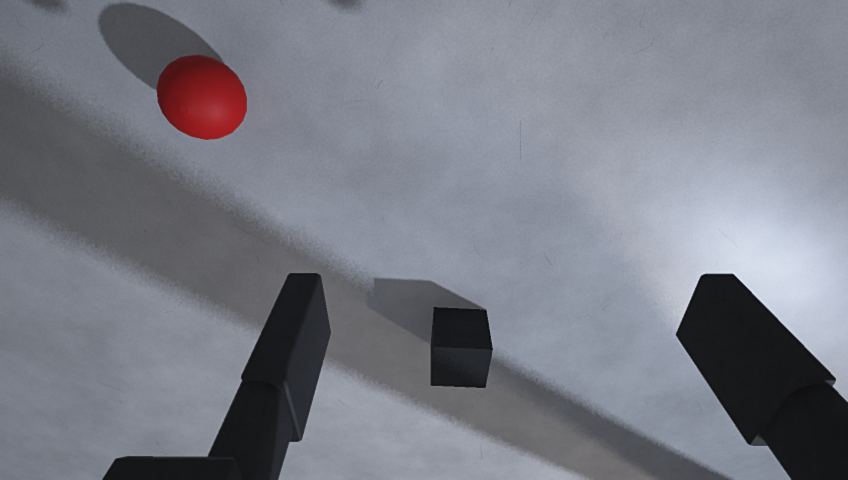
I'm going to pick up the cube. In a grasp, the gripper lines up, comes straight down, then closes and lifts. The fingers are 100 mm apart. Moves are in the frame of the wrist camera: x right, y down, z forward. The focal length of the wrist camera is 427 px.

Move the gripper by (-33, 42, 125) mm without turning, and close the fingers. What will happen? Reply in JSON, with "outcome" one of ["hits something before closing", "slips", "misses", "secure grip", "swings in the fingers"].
{"outcome": "secure grip"}

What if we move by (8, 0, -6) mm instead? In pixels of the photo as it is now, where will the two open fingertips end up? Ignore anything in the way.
(350, 306) and (728, 307)

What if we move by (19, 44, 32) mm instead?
(401, 415) and (684, 417)

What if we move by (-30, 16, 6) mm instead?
(228, 354) and (569, 356)

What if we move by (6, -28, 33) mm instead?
(365, 213) and (647, 213)

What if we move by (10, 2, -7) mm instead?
(358, 315) and (743, 316)

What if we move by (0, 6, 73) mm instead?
(363, 292) and (586, 293)

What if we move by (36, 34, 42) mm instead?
(446, 378) and (712, 379)

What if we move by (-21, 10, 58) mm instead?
(308, 307) and (549, 308)
